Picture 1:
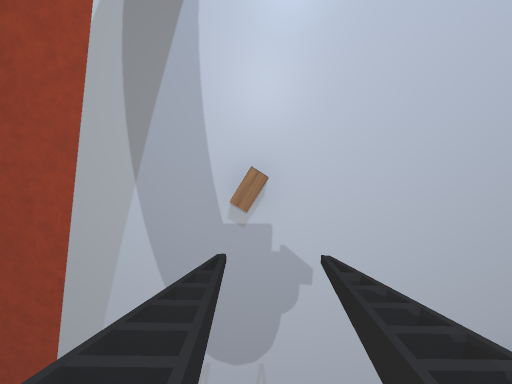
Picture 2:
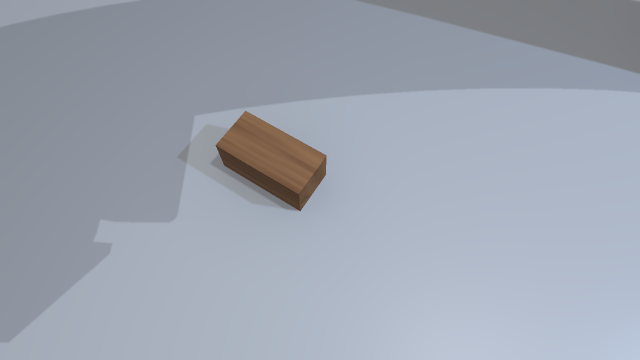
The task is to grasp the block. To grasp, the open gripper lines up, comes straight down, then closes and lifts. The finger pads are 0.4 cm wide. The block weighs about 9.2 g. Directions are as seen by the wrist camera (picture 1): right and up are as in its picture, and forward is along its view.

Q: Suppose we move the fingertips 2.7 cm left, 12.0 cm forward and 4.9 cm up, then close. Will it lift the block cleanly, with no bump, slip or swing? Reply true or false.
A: false
